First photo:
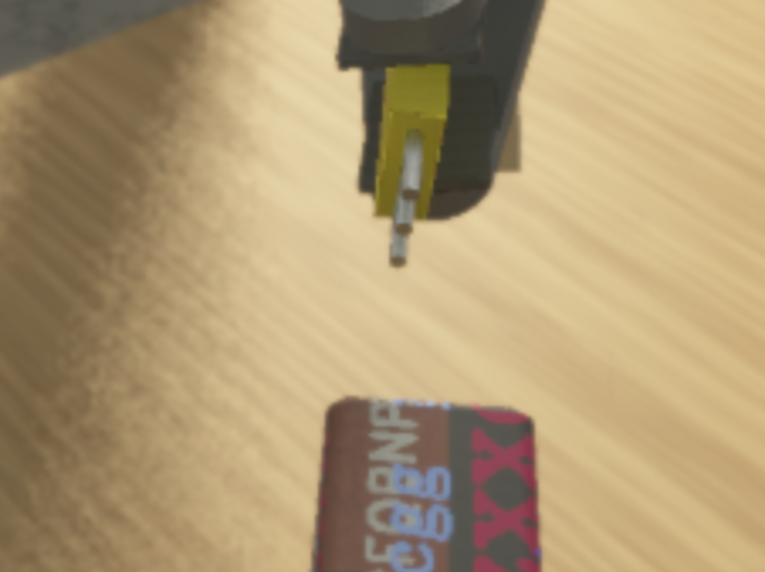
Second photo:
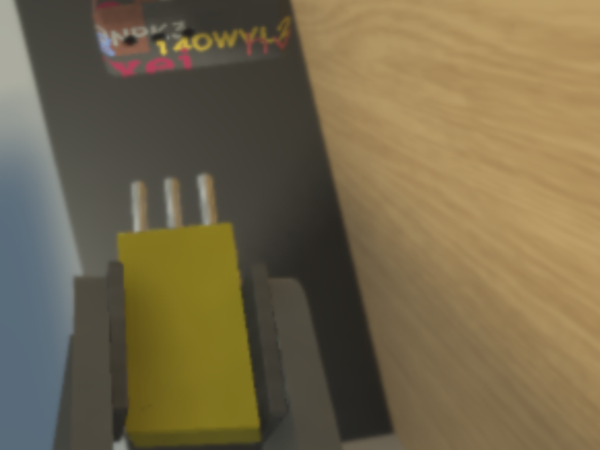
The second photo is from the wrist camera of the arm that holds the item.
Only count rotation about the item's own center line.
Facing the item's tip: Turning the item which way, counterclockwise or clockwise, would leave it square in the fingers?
Counterclockwise

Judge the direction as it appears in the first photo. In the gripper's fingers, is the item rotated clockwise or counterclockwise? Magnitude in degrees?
Clockwise, 13°

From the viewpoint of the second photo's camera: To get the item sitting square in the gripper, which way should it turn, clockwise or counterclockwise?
Clockwise

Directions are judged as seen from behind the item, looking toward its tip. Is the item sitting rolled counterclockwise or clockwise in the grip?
Counterclockwise
